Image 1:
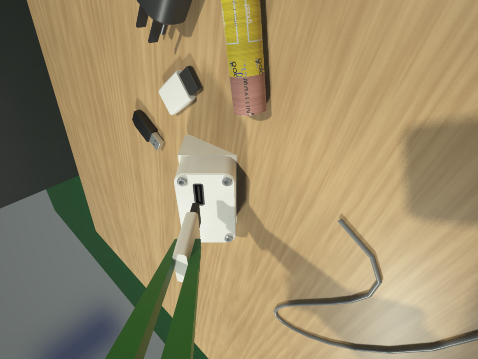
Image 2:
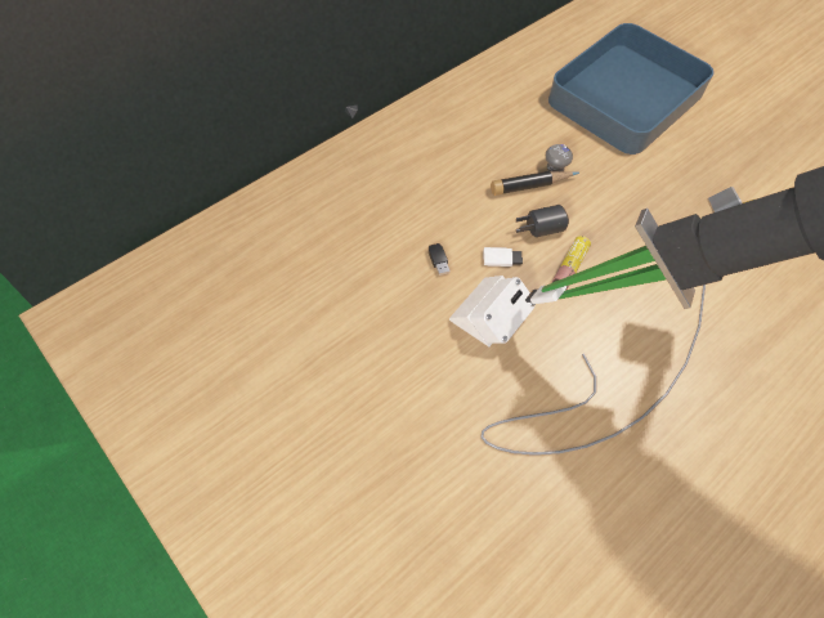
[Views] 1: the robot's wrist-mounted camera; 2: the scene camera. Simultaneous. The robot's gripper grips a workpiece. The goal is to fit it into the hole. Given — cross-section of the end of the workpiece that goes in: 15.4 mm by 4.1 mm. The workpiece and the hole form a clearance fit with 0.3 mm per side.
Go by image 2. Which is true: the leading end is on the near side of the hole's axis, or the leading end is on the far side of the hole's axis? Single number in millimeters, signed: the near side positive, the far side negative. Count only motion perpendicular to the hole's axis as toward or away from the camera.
-1

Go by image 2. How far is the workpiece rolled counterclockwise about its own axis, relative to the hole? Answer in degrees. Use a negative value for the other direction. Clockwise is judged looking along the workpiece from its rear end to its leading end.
0

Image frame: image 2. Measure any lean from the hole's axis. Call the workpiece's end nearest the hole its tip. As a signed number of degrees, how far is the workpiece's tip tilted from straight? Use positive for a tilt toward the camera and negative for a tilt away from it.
-2°

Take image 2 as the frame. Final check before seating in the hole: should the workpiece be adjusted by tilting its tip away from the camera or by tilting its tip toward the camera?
It should be adjusted by tilting its tip 2° toward the camera.

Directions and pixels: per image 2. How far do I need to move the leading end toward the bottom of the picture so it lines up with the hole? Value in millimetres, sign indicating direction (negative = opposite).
-1

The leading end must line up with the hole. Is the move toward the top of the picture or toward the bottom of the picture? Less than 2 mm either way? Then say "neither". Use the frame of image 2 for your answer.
neither
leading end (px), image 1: (196, 212)
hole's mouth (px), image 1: (198, 194)
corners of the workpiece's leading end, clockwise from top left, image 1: (192, 202), (199, 202), (201, 222), (194, 221)
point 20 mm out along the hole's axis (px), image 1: (194, 215)
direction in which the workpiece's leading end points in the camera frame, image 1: [0.06, -0.57, 0.82]
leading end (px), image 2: (529, 296)
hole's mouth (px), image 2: (516, 296)
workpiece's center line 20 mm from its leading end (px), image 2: (543, 294)
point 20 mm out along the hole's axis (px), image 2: (530, 295)
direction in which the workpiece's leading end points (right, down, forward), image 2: [-0.50, 0.08, 0.86]
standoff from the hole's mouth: 18 mm
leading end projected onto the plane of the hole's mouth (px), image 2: (517, 297)
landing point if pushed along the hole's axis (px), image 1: (200, 194)
